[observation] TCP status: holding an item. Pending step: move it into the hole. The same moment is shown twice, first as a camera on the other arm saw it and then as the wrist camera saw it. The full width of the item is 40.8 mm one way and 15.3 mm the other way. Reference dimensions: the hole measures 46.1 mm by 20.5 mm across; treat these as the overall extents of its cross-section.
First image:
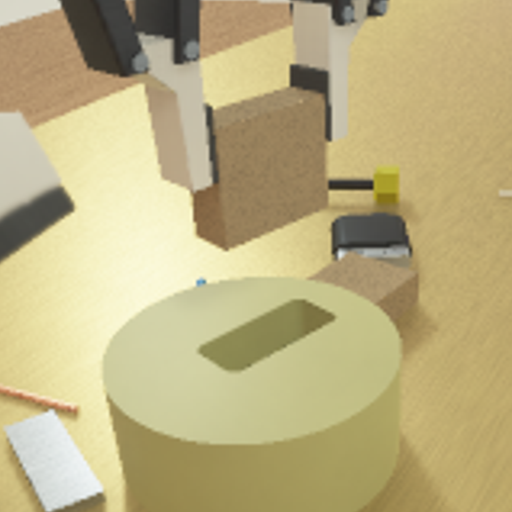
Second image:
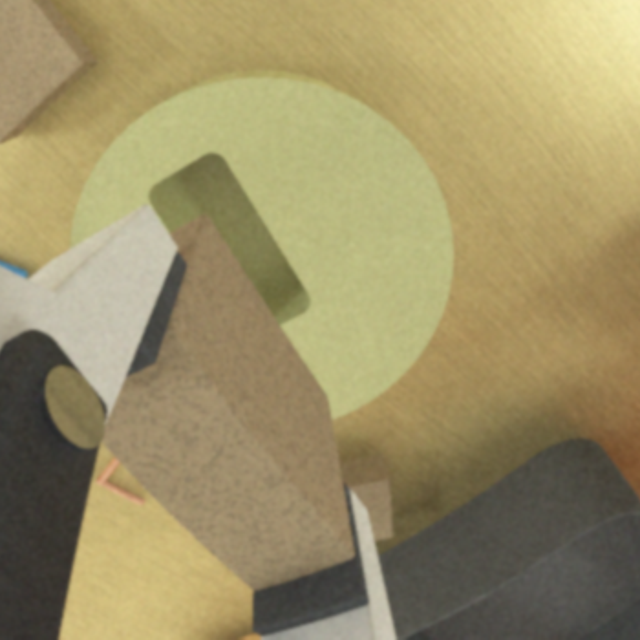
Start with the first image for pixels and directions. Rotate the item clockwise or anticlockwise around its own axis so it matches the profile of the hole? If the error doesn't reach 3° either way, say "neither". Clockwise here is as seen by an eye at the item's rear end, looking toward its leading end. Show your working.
Across its leading end, its midline runs from (210, 243) to (312, 200)
Matched to the hole, that would run from (210, 243) to (312, 200)
So it's rolled about 0°
So: neither

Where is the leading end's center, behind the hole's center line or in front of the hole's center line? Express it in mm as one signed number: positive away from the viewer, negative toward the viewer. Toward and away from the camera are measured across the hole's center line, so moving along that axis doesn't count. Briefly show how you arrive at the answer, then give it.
The first image: leading end at (263, 221), hole at (268, 333)
The second image: leading end at (233, 334), hole at (231, 251)
Let g be the gap along the axis, d the offset away from the first image's camera, and s the offset to the right in the first image
s ≈ 1.3 mm
In the first image it looks 33.5 mm out along the axis: 0.85 g + 0.53 d = 33.5
In the second image it looks 2.2 mm across the axis (right is positive): -1.0 d = 2.2
Solving: g = 40.8 mm, d = -2.2 mm
So: -2.2

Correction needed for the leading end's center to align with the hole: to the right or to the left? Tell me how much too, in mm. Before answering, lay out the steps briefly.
Leading end at (263, 221), hole at (268, 333)
Gap along the axis ≈ 40.9 mm
Pushed straight in, it lands at (272, 336)
Its miss has a component of 4.1 px to the right
Scale that way ≈ 3.09 px/mm
Offset = 4.1 / 3.09 = 1.3 mm
So: 1.3 mm left

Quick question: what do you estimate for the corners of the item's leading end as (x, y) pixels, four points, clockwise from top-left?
(194, 236), (296, 194), (330, 207), (226, 251)

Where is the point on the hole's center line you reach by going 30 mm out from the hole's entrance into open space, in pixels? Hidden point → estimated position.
(261, 250)

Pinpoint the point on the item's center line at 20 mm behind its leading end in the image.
(259, 158)

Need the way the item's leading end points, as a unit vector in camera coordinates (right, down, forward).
[0.05, 0.89, 0.46]

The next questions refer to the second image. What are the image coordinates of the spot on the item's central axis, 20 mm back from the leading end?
(226, 406)

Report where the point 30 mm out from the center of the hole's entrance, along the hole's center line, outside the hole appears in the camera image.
(223, 309)

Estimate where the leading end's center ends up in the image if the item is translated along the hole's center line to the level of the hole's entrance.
(241, 247)

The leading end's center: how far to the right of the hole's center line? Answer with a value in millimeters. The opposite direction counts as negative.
+2.3
